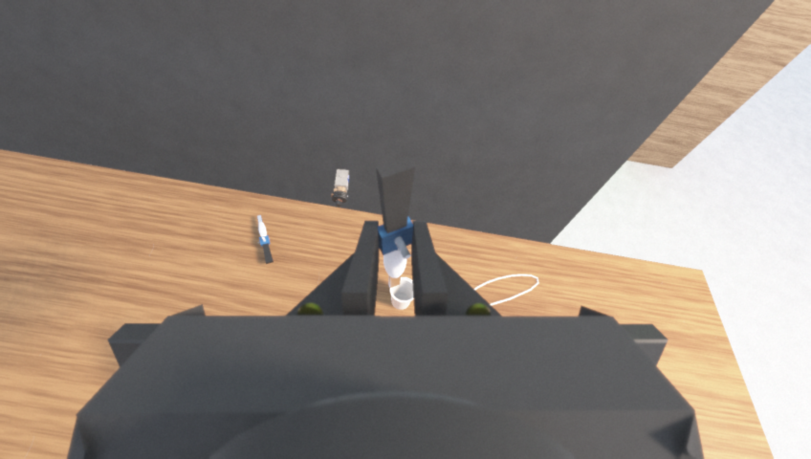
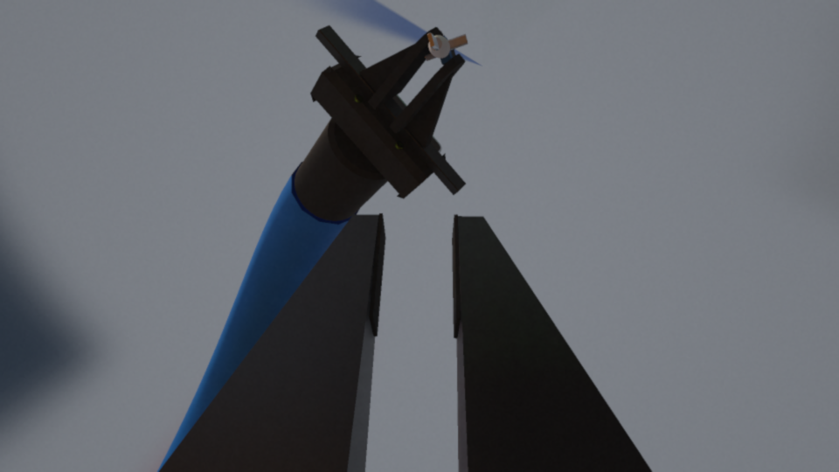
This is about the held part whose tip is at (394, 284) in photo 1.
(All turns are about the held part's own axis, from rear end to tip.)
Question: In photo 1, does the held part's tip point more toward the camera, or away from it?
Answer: Away

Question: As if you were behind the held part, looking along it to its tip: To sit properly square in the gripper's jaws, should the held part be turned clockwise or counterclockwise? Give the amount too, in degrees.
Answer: Clockwise, 25°

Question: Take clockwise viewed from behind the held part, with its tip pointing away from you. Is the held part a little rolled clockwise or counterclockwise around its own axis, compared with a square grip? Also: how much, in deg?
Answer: Counterclockwise, 25°
